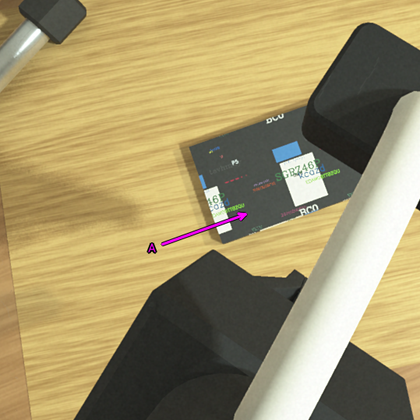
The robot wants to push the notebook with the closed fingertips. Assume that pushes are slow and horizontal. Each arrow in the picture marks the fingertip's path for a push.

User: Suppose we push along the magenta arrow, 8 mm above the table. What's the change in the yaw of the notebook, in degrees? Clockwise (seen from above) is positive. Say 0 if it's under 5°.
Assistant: -11
